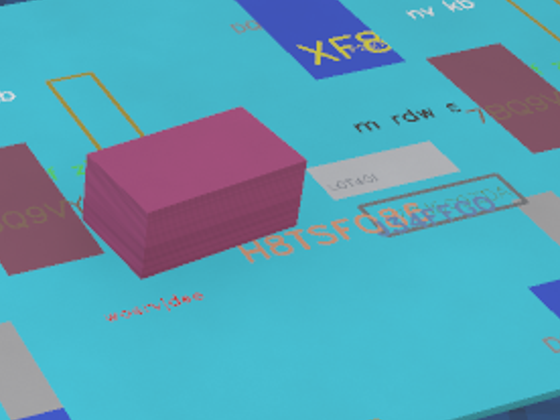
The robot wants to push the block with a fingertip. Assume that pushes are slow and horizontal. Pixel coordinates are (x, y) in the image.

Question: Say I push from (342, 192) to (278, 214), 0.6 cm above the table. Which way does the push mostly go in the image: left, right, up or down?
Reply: left

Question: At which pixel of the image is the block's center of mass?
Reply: (192, 190)

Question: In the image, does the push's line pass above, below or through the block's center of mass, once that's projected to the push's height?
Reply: Below it

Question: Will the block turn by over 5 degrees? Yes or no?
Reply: Yes
